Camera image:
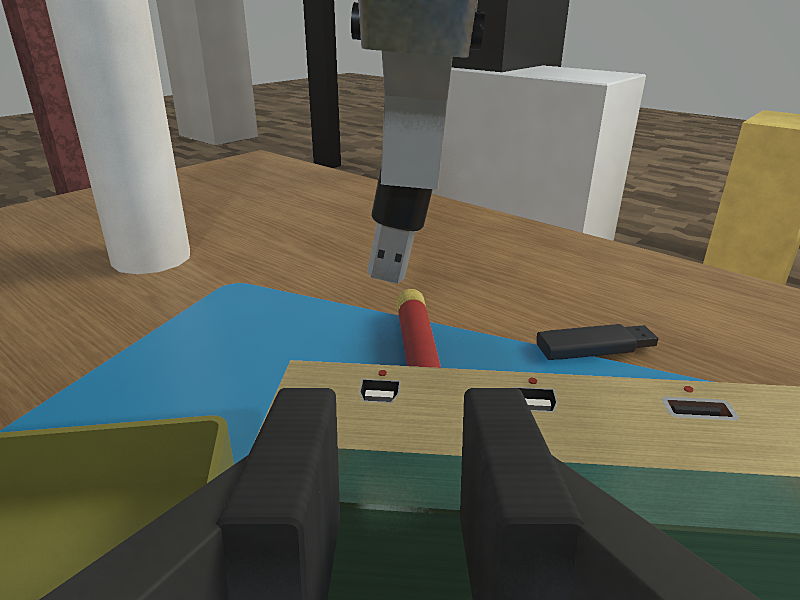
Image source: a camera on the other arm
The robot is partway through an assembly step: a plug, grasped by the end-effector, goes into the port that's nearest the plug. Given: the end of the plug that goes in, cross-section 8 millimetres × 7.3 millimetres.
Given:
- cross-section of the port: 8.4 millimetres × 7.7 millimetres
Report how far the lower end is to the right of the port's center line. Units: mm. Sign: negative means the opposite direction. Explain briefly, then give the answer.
Lower end at (385, 274), port at (379, 390)
Gap along the axis ≈ 27.2 mm
Pushed straight in, it lands at (386, 379)
Its miss has a component of 7.1 px right
Scale that way ≈ 4.35 px/mm
Offset = 7.1 / 4.35 = 1.6 mm
Answer: 1.6
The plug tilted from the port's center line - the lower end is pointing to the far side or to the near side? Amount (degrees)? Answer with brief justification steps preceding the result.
Lower end at (385, 274)
10 mm back along its center line: (395, 230)
If it were straight, that would be at (385, 229)
The difference has a component of 0.5 px to the far side
At about 1.8 px/mm, that's 0.5 / 1.8 = 0.3 mm
Its upper end leans asin(0.3 / 10) = 2° that way, so its lower end points to the near side
Answer: Near side, 2°
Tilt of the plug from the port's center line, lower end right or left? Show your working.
Lower end at (385, 274)
10 mm back along its center line: (395, 230)
If it were straight, that would be at (385, 229)
The difference has a component of 9.9 px right
At about 4.93 px/mm, that's 9.9 / 4.93 = 2.0 mm
Its upper end leans asin(2.0 / 10) = 12° that way, so its lower end points left
Answer: Left
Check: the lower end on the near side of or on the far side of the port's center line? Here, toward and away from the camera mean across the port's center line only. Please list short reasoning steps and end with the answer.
Lower end at (385, 274), port at (379, 390)
Gap along the axis ≈ 27.2 mm
Pushed straight in, it lands at (386, 379)
Its miss has a component of 11.1 px to the far side
Scale that way ≈ 2.63 px/mm
Offset = 11.1 / 2.63 = 4.2 mm
Answer: Far side
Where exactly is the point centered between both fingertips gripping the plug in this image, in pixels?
(413, 169)
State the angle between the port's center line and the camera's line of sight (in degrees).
53°
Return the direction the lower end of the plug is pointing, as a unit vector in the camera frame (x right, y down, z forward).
[-0.21, 0.88, 0.43]
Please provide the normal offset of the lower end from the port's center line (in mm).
4.5 mm
